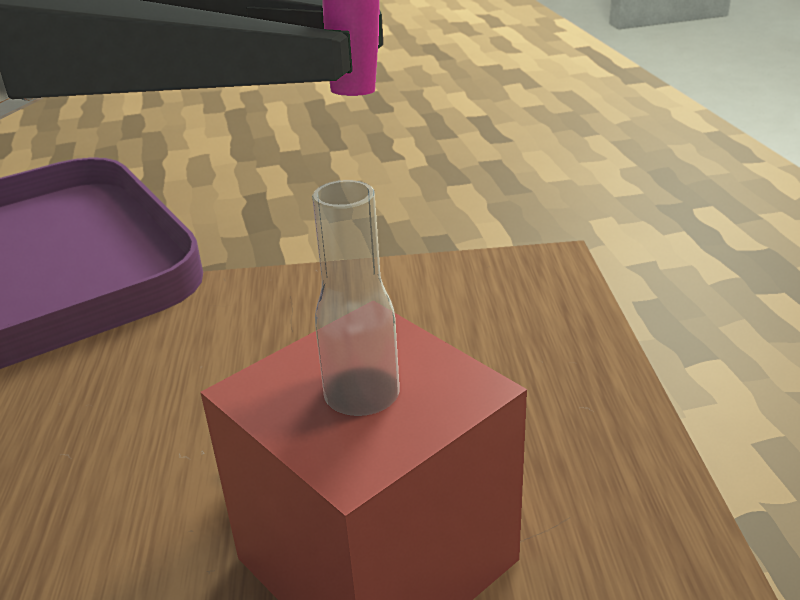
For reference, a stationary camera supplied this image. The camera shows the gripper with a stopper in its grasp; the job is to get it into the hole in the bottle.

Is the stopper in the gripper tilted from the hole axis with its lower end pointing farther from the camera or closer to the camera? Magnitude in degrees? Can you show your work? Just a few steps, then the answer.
Lower end at [352, 90]
10 mm back along its center line: [351, 47]
If it were straight, that would be at [349, 48]
The difference has a component of 1.3 px farther from the camera
At about 1.28 px/mm, that's 1.3 / 1.28 = 1.0 mm
Its upper end leans asin(1.0 / 10) = 6° that way, so its lower end points closer to the camera
So: 6 deg closer
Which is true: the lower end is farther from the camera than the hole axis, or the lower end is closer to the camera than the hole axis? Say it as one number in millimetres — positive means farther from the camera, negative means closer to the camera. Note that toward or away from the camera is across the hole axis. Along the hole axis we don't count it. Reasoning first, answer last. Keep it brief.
Lower end at [352, 90], hole at [343, 192]
Gap along the axis ≈ 26.3 mm
Pushed straight in, it lands at [360, 190]
Its miss has a component of 1.3 px farther from the camera
Scale that way ≈ 1.72 px/mm
Offset = 1.3 / 1.72 = 0.8 mm
So: 0.8
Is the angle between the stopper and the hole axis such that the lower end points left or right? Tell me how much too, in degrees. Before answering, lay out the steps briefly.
Lower end at [352, 90]
10 mm back along its center line: [351, 47]
If it were straight, that would be at [349, 48]
The difference has a component of 2.6 px right
At about 4.3 px/mm, that's 2.6 / 4.3 = 0.6 mm
Its upper end leans asin(0.6 / 10) = 3° that way, so its lower end points left
So: 3 deg left
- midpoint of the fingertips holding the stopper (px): [363, 43]
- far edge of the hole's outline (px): [342, 181]
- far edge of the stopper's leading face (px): [352, 85]
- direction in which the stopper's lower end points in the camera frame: [0.00, 0.89, 0.46]
